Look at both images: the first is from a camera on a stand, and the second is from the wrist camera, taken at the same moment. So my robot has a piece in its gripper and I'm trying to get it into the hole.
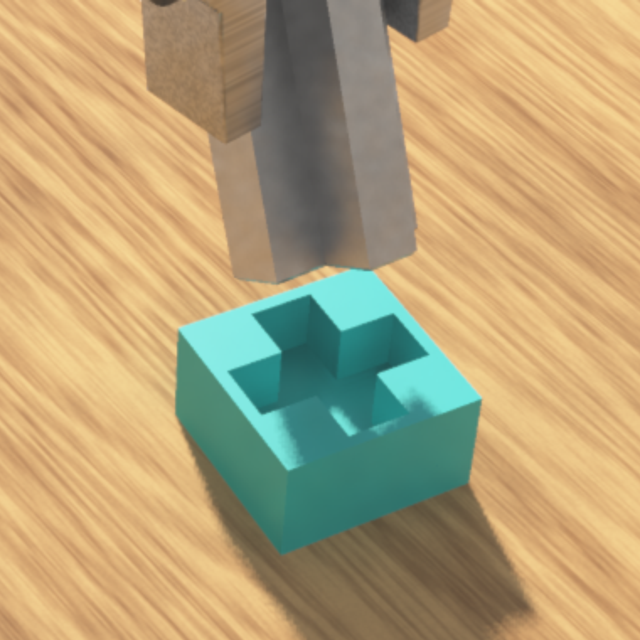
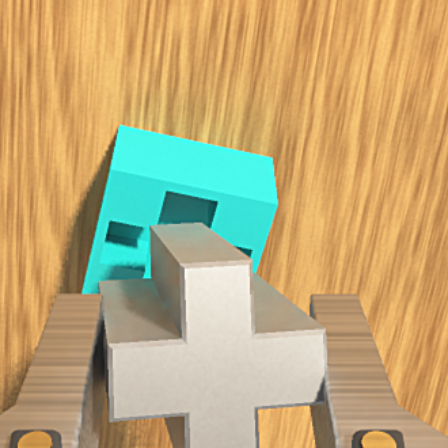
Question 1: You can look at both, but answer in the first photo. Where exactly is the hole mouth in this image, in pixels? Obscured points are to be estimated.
[329, 363]
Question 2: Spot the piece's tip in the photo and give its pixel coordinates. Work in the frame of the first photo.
[327, 255]
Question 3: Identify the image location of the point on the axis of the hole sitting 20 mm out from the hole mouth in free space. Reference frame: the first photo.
[337, 278]
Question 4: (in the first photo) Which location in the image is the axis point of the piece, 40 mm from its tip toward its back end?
[289, 24]
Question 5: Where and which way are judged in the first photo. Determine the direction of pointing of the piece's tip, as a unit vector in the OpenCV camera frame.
[0.15, 0.93, 0.34]
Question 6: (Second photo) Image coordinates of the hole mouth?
[175, 256]
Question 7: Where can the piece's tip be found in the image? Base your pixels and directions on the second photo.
[177, 302]
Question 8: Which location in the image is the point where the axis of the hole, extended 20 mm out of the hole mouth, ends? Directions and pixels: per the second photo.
[172, 311]
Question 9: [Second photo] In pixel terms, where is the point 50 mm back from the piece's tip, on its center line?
[212, 362]
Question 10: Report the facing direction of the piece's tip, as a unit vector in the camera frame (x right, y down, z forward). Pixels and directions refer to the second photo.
[-0.14, 0.09, 0.99]
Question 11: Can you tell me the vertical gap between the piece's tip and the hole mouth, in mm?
21.8 mm
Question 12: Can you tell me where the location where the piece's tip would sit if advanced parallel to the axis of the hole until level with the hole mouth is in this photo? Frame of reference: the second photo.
[181, 242]
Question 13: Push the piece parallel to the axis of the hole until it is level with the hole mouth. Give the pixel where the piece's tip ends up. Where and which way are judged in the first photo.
[319, 348]
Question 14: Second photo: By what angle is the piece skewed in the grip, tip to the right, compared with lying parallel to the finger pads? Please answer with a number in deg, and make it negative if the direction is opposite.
-8
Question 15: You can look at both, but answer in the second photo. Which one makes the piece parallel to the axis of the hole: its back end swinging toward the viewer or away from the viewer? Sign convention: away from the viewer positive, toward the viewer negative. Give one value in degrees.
29
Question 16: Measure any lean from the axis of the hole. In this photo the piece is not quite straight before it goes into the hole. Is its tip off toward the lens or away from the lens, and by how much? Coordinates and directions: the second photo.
Away from the lens, 29°
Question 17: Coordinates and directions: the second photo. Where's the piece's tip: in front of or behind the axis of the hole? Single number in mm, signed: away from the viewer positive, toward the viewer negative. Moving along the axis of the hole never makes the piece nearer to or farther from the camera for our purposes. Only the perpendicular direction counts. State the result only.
-4.0
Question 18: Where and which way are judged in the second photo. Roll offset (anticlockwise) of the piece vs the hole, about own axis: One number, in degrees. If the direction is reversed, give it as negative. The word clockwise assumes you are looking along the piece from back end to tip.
14
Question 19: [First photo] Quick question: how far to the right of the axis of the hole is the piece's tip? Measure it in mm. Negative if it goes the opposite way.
-2.0
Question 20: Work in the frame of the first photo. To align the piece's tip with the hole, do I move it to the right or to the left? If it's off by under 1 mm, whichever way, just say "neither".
right
